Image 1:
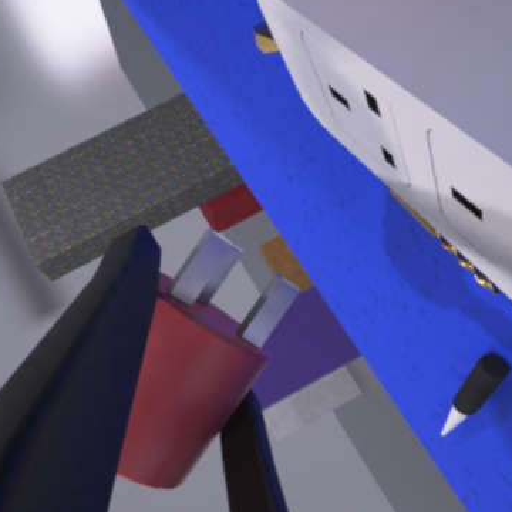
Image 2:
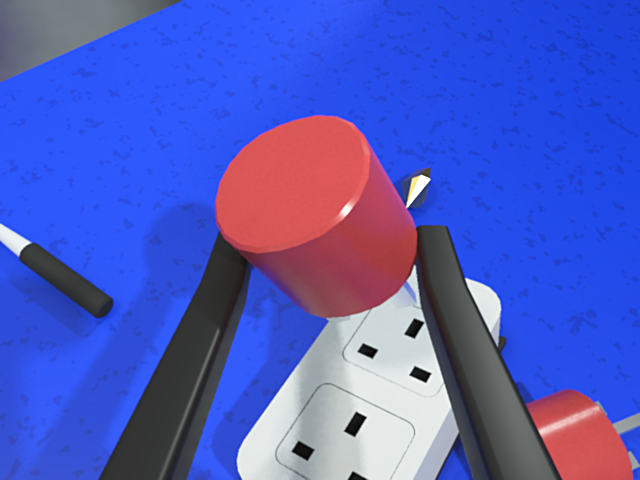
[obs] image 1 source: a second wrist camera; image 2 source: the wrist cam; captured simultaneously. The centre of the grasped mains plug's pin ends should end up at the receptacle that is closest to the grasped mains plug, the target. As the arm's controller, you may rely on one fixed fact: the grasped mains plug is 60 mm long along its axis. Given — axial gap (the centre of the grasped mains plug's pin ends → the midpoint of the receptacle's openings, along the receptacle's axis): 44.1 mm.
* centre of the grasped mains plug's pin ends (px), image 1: [243, 250]
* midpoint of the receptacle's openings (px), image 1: [356, 112]
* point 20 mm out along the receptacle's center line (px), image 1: [292, 162]
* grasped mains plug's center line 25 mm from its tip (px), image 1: [189, 327]
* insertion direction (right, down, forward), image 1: [0.78, -0.61, -0.16]
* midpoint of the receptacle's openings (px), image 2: [405, 343]
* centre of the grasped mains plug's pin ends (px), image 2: [371, 283]
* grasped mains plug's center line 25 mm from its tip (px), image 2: [341, 246]
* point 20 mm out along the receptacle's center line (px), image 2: [401, 311]
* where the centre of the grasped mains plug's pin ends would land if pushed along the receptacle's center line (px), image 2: [383, 357]
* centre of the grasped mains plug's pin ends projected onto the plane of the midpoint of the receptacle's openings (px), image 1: [383, 142]
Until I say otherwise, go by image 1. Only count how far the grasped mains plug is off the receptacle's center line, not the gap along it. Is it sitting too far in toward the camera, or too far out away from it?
Too far in toward the camera
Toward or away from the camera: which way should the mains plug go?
Away from the camera
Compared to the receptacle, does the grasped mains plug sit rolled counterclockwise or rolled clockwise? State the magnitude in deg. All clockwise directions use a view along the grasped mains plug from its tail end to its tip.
32° counterclockwise
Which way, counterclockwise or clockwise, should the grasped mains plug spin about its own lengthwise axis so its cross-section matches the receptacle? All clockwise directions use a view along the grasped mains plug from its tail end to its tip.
clockwise
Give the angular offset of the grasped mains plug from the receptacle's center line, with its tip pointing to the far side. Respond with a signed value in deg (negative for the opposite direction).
4
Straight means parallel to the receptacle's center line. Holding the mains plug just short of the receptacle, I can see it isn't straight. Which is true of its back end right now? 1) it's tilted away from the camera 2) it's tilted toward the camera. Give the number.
2
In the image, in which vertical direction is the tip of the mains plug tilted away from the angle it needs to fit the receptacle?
Up
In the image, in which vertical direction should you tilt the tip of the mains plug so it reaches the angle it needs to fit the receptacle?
Down
